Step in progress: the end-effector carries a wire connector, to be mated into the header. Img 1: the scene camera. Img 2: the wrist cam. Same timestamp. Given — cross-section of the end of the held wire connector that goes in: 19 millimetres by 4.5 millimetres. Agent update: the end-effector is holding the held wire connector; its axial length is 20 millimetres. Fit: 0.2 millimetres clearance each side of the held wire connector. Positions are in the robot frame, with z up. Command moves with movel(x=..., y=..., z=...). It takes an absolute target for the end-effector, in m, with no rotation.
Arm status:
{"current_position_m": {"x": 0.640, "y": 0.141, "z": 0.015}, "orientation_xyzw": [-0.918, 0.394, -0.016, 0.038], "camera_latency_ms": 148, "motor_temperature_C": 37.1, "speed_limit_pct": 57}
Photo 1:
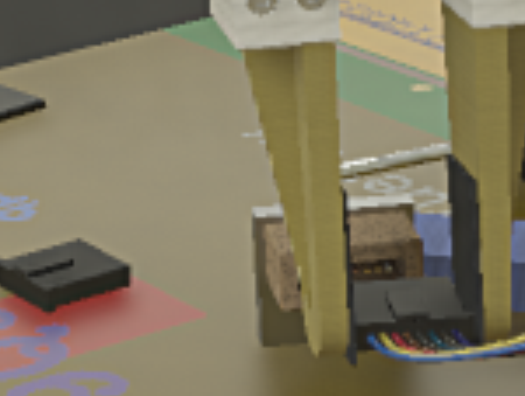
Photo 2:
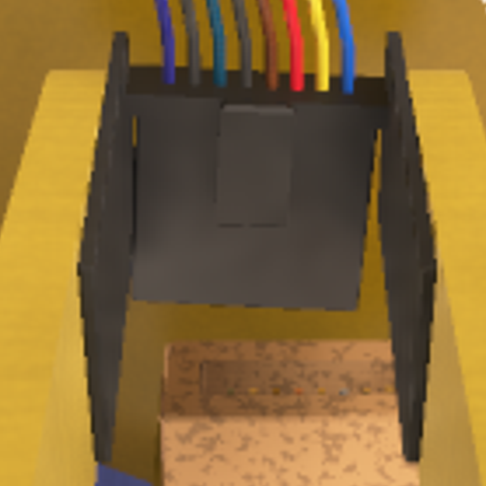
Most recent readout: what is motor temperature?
37.1 C

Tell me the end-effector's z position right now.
0.015
